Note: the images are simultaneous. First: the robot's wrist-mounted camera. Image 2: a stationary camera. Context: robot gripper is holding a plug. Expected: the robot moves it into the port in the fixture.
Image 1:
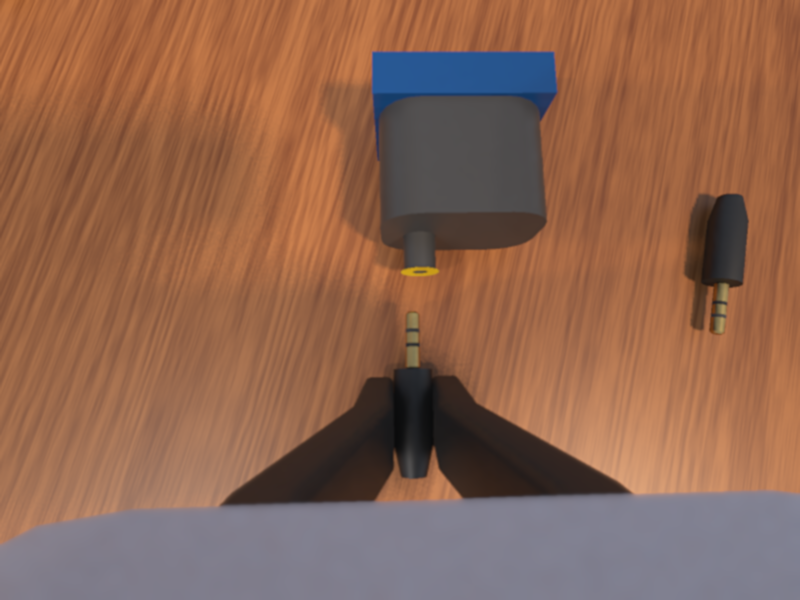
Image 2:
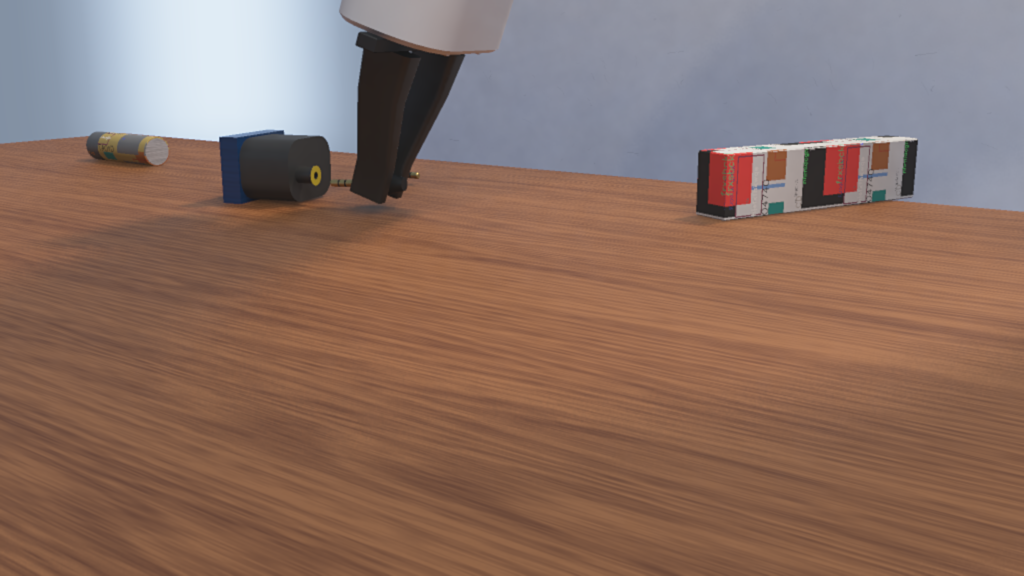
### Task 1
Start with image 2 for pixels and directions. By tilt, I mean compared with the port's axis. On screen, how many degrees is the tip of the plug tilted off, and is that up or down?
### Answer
1.7°, down

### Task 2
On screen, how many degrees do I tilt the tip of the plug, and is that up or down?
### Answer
1.7°, up

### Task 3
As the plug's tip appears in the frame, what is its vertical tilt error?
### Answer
Tip tilted down

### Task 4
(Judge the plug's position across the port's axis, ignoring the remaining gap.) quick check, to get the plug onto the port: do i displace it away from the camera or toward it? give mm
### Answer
away from the camera, 2 mm

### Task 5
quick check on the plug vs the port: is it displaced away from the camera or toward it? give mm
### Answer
toward the camera, 2 mm

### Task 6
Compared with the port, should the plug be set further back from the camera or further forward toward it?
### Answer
Further back

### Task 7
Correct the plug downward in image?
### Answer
No
